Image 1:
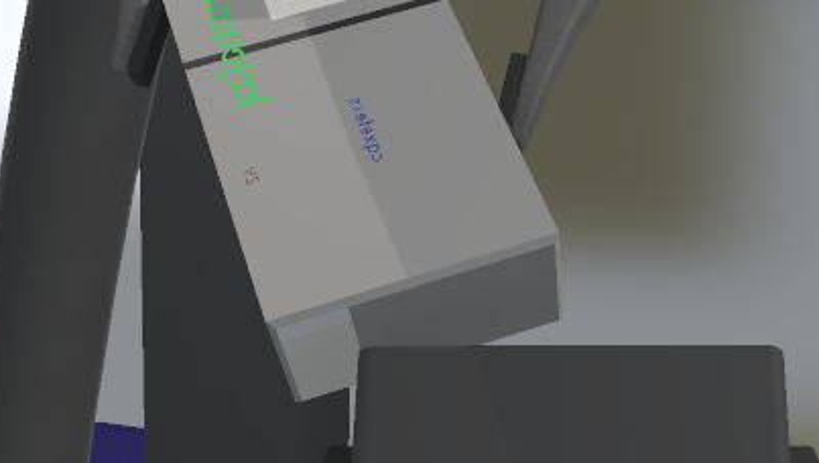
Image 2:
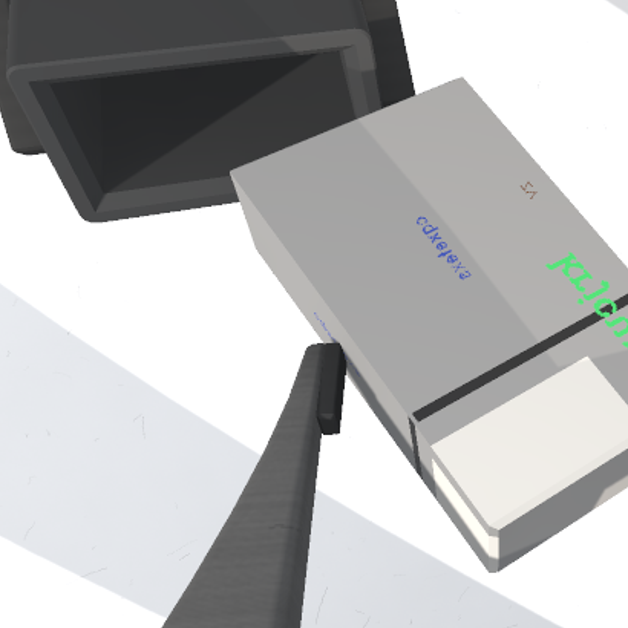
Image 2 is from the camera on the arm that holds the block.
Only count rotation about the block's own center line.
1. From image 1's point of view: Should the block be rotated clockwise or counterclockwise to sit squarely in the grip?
clockwise

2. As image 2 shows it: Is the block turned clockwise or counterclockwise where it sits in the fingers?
clockwise

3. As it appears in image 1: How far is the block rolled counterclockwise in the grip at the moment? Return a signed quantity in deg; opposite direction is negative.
4

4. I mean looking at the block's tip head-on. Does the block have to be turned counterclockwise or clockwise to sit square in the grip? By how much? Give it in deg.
clockwise, 4°
